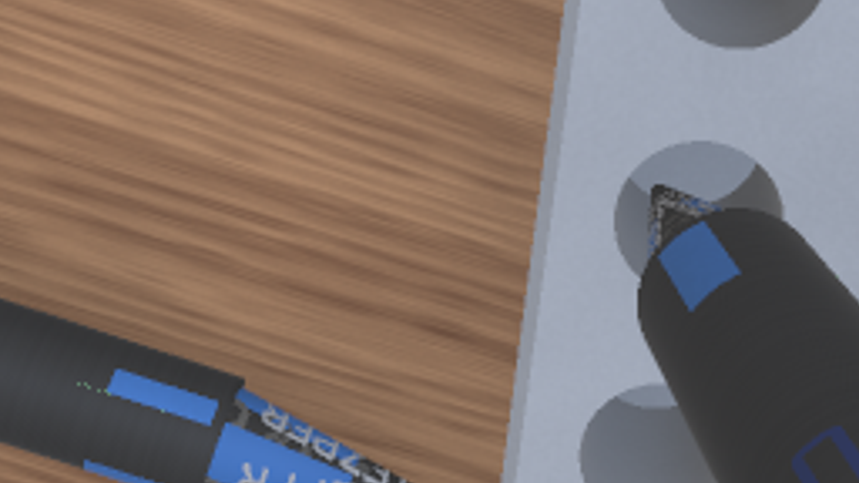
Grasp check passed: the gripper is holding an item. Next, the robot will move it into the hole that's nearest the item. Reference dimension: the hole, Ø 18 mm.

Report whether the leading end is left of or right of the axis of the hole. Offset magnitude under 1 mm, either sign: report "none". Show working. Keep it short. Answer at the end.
Leading end at (658, 191), hole at (698, 221)
Gap along the axis ≈ 0.7 mm
Pushed straight in, it lands at (658, 189)
Its miss has a component of 37.8 px left
Scale that way ≈ 9.51 px/mm
Offset = 37.8 / 9.51 = 4.0 mm
So: Left

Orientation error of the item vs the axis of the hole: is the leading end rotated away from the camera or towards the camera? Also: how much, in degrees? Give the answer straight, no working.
1° away

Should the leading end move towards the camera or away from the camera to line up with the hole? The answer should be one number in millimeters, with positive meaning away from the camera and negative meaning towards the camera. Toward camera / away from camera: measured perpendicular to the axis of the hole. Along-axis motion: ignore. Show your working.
Leading end at (658, 191), hole at (698, 221)
Gap along the axis ≈ 0.7 mm
Pushed straight in, it lands at (658, 189)
Its miss has a component of 35.9 px towards the camera
Scale that way ≈ 8.93 px/mm
Offset = 35.9 / 8.93 = 4.0 mm
So: 4.0

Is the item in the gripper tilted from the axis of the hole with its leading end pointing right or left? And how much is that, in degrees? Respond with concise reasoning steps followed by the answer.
Leading end at (658, 191)
50 mm back along its center line: (788, 385)
If it were straight, that would be at (669, 411)
The difference has a component of 121.3 px right
At about 13.07 px/mm, that's 121.3 / 13.07 = 9.3 mm
Its rear end leans asin(9.3 / 50) = 11° that way, so its leading end points left
So: 11° left

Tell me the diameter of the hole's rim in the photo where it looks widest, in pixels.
170

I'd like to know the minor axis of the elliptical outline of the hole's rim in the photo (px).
158

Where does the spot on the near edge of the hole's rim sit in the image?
(692, 141)

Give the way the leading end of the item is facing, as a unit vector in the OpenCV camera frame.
[-0.19, -0.27, 0.94]
